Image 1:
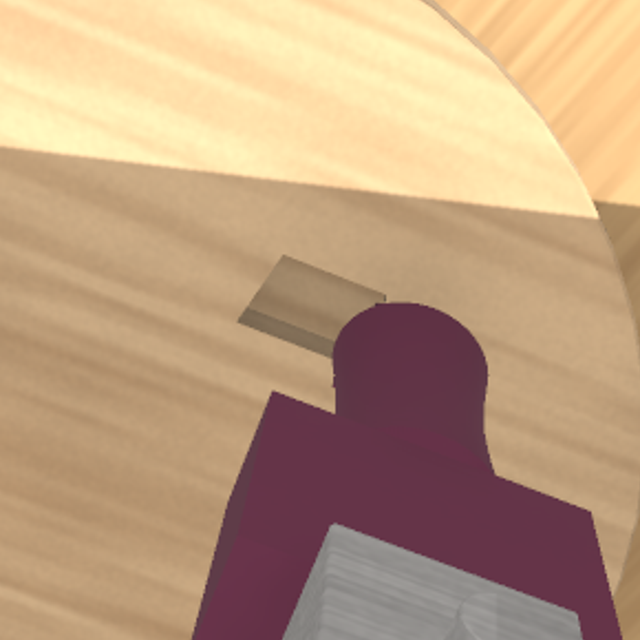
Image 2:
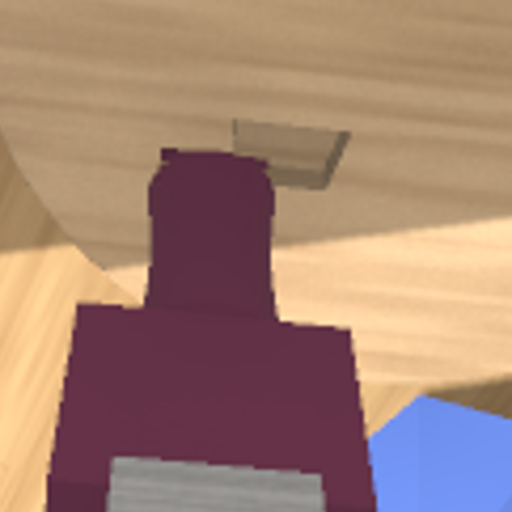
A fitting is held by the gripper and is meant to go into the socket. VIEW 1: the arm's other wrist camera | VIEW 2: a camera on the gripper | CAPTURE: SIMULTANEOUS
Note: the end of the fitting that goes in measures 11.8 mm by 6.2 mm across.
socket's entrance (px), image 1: (320, 312)
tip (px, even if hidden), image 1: (410, 349)
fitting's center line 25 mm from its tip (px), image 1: (409, 454)
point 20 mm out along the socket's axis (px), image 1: (306, 386)
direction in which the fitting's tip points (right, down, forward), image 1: [0.01, -0.37, 0.93]
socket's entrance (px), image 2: (287, 156)
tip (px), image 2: (211, 177)
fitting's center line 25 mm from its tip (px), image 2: (210, 297)
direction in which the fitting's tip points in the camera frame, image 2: [0.00, -0.57, 0.82]
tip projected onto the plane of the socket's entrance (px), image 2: (212, 158)
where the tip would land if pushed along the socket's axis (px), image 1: (410, 333)
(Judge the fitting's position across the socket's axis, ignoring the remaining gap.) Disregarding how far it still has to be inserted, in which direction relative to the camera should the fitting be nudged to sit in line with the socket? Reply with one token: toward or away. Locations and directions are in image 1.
toward
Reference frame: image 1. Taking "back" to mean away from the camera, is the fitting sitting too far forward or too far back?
too far back
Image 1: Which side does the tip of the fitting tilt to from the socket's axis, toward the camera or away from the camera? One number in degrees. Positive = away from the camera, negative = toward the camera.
0
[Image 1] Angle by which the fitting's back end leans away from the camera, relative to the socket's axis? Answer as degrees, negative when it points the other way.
0
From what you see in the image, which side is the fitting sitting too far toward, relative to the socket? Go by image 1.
The right
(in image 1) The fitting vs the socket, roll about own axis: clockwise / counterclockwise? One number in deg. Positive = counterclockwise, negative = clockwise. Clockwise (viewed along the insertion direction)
0
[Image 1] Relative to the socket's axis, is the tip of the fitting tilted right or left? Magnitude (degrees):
0°
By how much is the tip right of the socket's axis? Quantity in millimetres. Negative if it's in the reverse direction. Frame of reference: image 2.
-9
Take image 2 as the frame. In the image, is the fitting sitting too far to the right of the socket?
No
